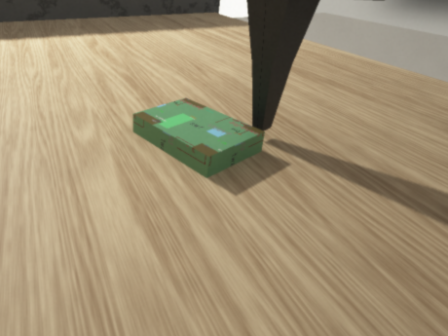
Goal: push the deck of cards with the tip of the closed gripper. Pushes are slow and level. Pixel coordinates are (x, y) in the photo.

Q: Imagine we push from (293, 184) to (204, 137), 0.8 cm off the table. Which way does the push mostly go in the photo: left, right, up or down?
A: left

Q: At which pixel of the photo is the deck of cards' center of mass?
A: (194, 131)

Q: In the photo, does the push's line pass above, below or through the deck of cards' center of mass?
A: Through it

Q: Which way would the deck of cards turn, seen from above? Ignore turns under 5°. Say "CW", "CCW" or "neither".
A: neither
